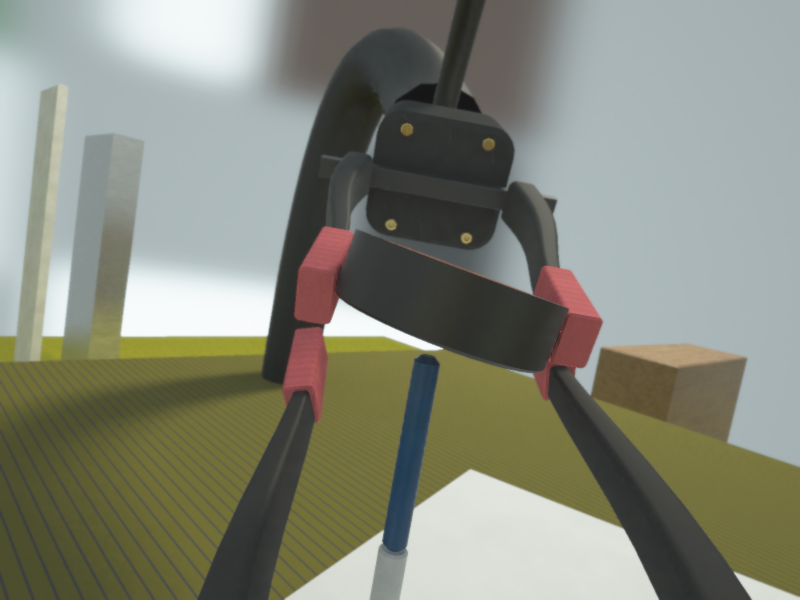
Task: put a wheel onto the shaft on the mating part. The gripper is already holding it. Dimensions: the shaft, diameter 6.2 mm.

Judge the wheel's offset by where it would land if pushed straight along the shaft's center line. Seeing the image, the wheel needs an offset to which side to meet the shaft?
The left
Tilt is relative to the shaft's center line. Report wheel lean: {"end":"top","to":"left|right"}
{"end":"top","to":"right"}
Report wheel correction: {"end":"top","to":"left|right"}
{"end":"top","to":"left"}
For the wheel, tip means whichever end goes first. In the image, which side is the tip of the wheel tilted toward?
Left
